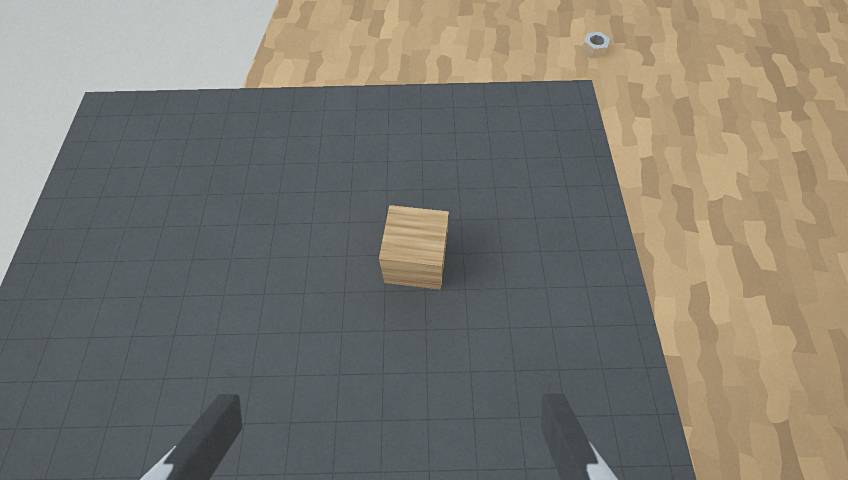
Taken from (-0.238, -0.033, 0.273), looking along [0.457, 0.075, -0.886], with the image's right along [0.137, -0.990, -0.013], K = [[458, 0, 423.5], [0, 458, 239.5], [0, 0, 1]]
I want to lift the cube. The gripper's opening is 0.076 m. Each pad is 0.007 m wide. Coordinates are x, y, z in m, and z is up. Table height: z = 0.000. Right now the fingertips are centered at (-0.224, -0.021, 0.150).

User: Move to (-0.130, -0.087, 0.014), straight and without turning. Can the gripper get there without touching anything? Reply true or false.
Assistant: true

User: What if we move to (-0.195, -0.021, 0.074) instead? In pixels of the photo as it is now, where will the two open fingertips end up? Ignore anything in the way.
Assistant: (327, 364) and (504, 364)

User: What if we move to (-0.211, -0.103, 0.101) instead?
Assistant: (531, 425) and (750, 425)

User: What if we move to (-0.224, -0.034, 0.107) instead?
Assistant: (327, 433) and (553, 433)

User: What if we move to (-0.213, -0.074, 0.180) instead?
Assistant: (461, 374) and (845, 373)
